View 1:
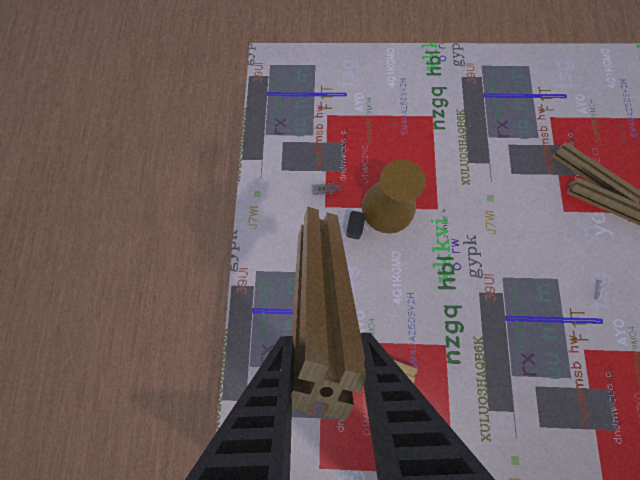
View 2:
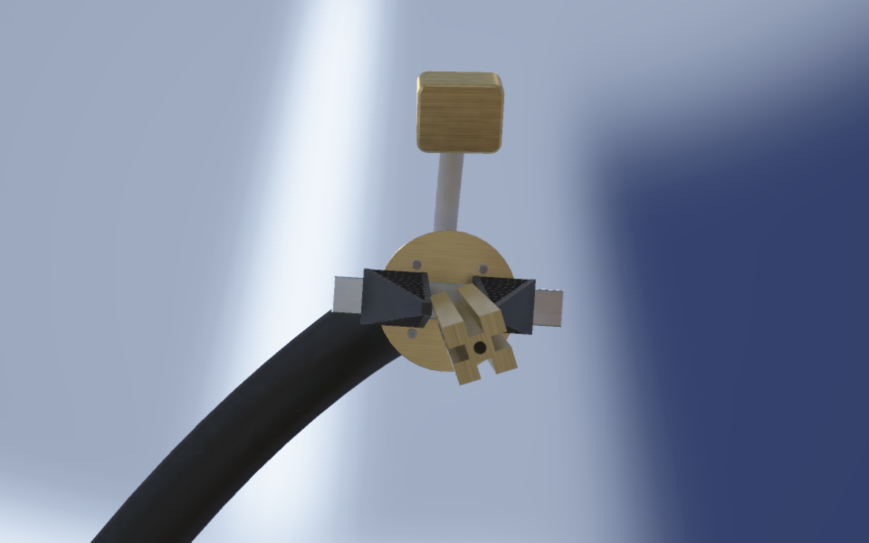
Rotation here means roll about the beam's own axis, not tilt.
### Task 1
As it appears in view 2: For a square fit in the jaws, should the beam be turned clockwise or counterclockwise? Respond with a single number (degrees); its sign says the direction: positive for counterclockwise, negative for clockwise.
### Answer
-21
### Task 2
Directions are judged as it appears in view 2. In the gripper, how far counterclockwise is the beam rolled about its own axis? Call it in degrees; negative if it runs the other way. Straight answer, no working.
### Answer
21
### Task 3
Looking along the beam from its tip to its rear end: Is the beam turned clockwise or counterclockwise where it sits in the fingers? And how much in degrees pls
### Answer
21 degrees counterclockwise
